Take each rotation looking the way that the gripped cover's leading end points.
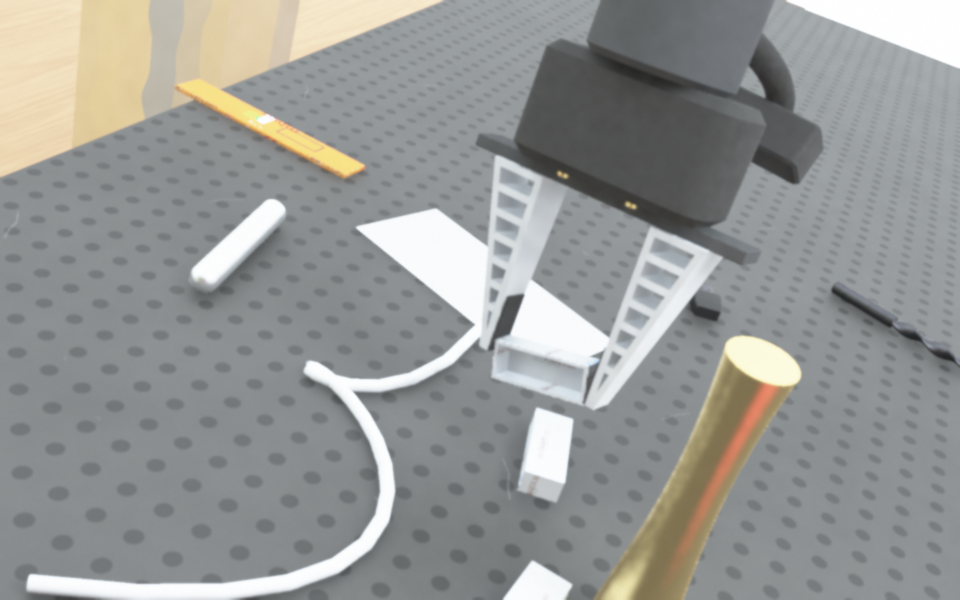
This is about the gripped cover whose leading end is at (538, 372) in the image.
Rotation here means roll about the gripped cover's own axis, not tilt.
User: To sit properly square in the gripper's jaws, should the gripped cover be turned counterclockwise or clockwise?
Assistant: counterclockwise
